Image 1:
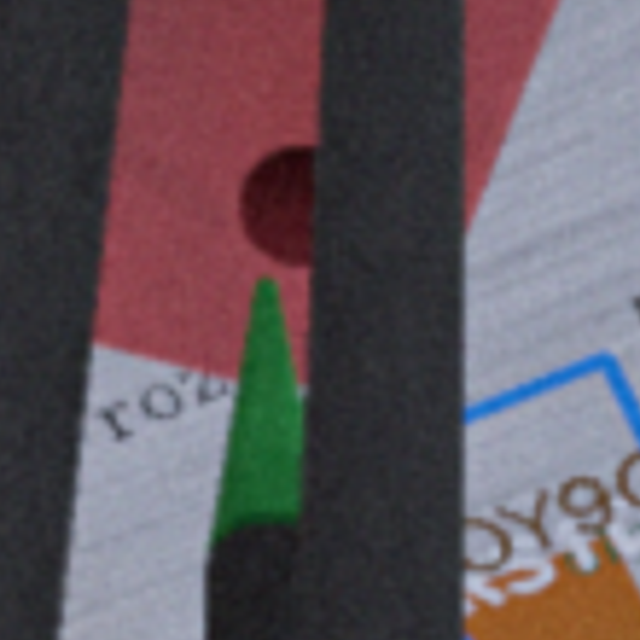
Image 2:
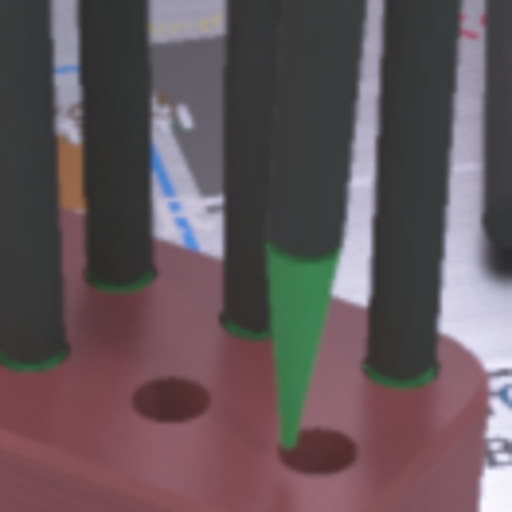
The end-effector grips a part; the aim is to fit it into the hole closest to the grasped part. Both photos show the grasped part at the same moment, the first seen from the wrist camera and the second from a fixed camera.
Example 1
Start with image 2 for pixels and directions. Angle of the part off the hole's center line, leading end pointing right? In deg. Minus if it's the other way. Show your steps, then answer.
Leading end at (287, 443)
30 mm back along its center line: (310, 171)
If it were straight, that would be at (294, 168)
The difference has a component of 16.0 px right
At about 11.14 px/mm, that's 16.0 / 11.14 = 1.4 mm
Its tail end leans asin(1.4 / 30) = 3° that way, so its leading end points left
Final answer: -3
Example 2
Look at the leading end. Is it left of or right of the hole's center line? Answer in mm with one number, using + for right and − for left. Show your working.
Leading end at (287, 443), hole at (317, 451)
Gap along the axis ≈ 2.8 mm
Pushed straight in, it lands at (287, 466)
Its miss has a component of 29.9 px left
Scale that way ≈ 10.16 px/mm
Offset = 29.9 / 10.16 = 2.9 mm
Final answer: -2.9
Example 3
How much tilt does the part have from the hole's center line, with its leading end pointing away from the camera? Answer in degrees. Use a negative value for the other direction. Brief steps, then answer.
If it were straight, the part would be seen about 54° from end-on
It's seen about 54° from end-on
Its tail end leans 54 - 54 = 0°
Final answer: 0
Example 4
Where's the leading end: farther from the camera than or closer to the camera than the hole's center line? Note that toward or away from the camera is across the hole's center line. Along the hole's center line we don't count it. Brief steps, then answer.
Image 2: leading end at (287, 443), hole at (317, 451)
Image 1: leading end at (266, 287), hole at (305, 208)
Let g be the gap along the axis, d the offset away from image 2's camera, and s the offset to the right in image 2
s ≈ -2.9 mm
In image 2 it looks 0.7 mm out along the axis: 0.81 g + 0.58 d = 0.7
In image 1 it looks 4.4 mm out along the axis: 0.59 g - 0.78 d - 0.22 s = 4.4
Solving: g = 2.8 mm, d = -2.7 mm
Final answer: Closer
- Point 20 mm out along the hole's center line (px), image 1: (293, 445)
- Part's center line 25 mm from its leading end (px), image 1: (269, 592)
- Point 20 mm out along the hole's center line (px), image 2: (323, 276)
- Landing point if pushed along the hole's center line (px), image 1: (267, 256)
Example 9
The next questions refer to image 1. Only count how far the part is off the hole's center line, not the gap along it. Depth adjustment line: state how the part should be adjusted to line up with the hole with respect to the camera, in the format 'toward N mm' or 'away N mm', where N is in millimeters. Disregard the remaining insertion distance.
toward 3.4 mm
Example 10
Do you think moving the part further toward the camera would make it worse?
No
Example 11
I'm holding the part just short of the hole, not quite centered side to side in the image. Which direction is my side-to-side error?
Leftward.
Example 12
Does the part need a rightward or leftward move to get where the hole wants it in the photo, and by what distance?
Rightward, 2.1 mm
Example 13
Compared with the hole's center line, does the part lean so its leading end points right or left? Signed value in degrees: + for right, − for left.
-3
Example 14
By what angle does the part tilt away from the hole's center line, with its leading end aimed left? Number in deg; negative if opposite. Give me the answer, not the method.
3
